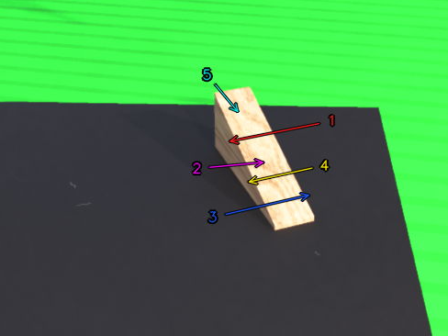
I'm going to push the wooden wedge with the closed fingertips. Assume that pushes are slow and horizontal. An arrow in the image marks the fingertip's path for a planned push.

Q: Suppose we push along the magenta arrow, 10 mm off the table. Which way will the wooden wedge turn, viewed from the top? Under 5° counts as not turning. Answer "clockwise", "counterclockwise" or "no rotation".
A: counterclockwise
